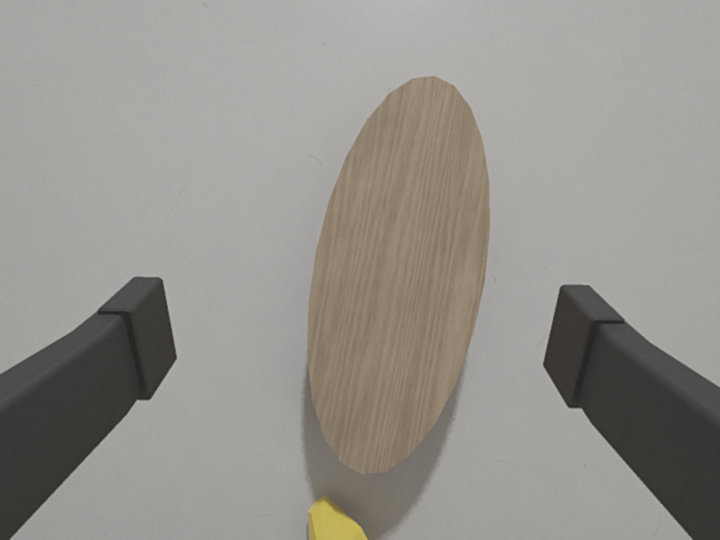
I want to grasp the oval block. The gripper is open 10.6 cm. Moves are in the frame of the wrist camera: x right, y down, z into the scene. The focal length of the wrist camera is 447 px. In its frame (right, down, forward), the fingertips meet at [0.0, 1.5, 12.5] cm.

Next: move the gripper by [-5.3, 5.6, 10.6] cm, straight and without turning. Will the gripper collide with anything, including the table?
Yes.
